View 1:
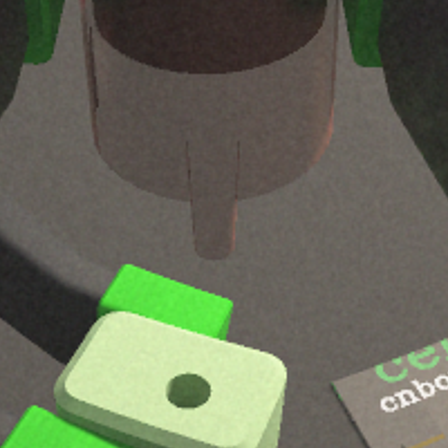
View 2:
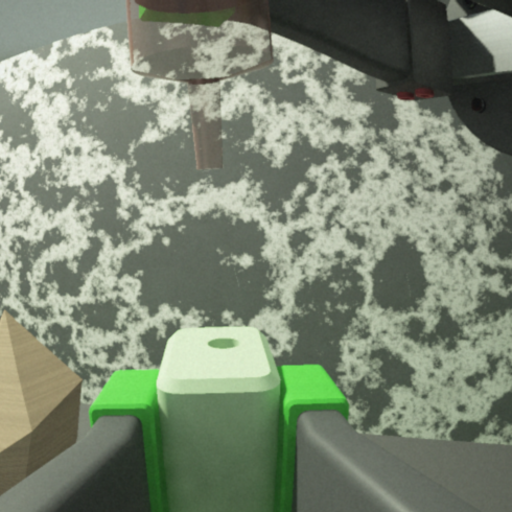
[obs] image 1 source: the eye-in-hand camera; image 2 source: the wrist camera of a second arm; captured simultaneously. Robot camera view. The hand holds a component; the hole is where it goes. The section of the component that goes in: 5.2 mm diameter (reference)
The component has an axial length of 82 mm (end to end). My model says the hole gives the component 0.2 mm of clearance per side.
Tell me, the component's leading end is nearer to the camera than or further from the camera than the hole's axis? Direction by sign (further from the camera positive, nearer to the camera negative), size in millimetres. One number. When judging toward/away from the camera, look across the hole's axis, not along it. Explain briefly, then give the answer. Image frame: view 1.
View 1: tip at [214, 246], hole at [188, 391]
View 2: tip at [210, 168], hole at [223, 343]
Let g be the gap along the axis, d the offset away from view 1's camera, and s the offset to the right in view 1
s ≈ 2.8 mm
In view 1 it looks 15.7 mm out along the axis: 0.53 g + 0.85 d - 0.02 s = 15.7
In view 2 it looks 28.3 mm out along the axis: 0.94 g - 0.13 d + 0.31 s = 28.3
Solving: g = 29.2 mm, d = 0.3 mm
Answer: 0.3
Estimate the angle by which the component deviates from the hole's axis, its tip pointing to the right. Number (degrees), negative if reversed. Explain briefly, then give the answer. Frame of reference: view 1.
Tip at [214, 246]
30 mm back along its center line: [210, 15]
If it were straight, that would be at [217, 22]
The difference has a component of 6.8 px to the left
At about 11.45 px/mm, that's 6.8 / 11.45 = 0.6 mm
Its tail end leans asin(0.6 / 30) = 1° that way, so its tip points to the right
Answer: 1
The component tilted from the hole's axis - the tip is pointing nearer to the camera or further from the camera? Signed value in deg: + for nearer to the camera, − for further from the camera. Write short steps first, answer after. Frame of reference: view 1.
Tip at [214, 246]
30 mm back along its center line: [210, 15]
If it were straight, that would be at [217, 22]
The difference has a component of 7.5 px further from the camera
At about 6.6 px/mm, that's 7.5 / 6.6 = 1.1 mm
Its tail end leans asin(1.1 / 30) = 2° that way, so its tip points nearer to the camera
Answer: 2
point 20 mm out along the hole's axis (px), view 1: [187, 299]
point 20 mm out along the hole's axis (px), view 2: [220, 224]
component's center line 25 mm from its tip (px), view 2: [198, 24]
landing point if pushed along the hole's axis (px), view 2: [216, 338]
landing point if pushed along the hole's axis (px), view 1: [210, 389]
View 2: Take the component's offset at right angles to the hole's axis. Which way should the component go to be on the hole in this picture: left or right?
right
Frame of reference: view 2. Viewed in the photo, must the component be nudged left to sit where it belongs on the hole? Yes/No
No
